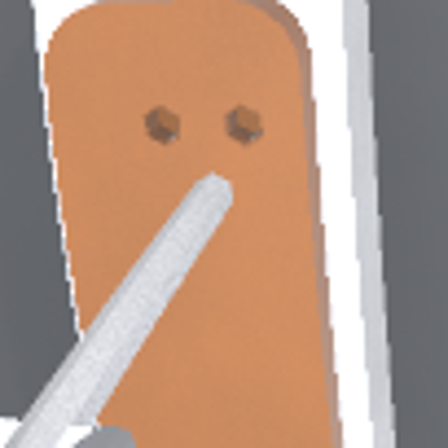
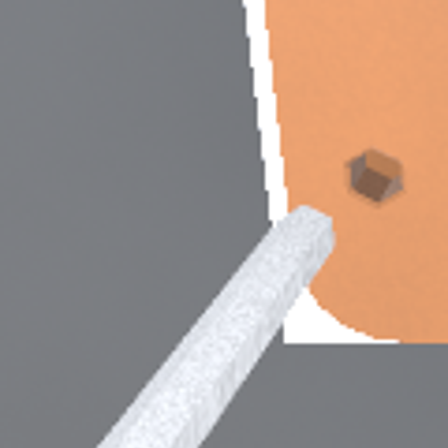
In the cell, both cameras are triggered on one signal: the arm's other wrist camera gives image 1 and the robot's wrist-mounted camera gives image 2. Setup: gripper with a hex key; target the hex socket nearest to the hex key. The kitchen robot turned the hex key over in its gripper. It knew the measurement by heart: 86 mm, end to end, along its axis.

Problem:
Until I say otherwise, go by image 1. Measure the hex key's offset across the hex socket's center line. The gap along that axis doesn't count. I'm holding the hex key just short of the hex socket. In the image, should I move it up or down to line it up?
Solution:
up
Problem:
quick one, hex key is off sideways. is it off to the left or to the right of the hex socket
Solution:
to the right
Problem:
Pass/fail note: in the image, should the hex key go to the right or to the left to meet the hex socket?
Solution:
To the left
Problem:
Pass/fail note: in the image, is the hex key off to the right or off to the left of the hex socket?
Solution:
Off to the right
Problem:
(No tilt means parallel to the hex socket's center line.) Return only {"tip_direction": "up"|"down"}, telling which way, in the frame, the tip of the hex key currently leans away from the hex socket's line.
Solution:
{"tip_direction": "up"}
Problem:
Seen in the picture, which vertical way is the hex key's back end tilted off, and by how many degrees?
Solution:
Down, 2°
